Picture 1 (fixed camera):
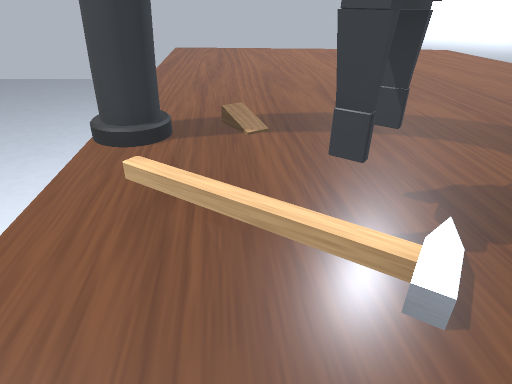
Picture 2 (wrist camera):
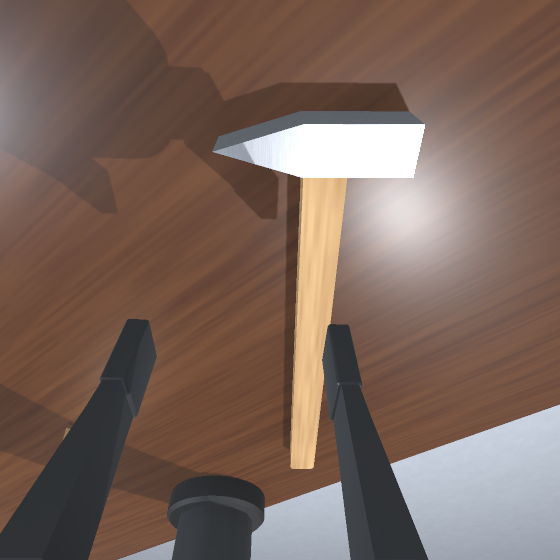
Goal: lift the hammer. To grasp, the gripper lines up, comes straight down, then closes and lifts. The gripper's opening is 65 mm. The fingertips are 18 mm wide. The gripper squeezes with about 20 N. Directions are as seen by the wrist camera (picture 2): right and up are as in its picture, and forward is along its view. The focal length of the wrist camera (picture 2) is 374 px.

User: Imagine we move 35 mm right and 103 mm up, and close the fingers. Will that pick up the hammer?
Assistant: No.

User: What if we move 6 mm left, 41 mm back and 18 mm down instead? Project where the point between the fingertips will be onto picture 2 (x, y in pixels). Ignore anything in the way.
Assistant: (202, 431)

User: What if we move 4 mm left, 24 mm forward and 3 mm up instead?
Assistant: (237, 325)

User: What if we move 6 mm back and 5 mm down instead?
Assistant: (238, 358)

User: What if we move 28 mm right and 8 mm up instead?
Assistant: (312, 319)
